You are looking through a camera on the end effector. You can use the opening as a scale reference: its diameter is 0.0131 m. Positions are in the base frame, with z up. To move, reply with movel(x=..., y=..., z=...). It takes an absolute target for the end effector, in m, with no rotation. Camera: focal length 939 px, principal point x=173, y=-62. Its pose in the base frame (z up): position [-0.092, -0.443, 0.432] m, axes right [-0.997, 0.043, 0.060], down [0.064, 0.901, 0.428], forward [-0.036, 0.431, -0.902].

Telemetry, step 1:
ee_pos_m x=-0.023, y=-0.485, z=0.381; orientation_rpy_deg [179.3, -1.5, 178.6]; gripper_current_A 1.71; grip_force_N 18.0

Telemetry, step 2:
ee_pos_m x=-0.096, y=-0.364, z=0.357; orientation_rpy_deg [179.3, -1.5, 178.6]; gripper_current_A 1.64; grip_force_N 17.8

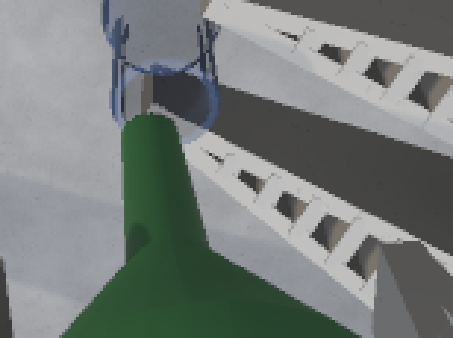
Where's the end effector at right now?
x=-0.096, y=-0.364, z=0.357
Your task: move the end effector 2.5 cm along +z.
movel(x=-0.096, y=-0.364, z=0.382)
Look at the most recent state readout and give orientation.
[179.3, -1.5, 178.6]
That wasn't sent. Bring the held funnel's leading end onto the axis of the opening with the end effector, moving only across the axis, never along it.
movel(x=-0.098, y=-0.365, z=0.357)
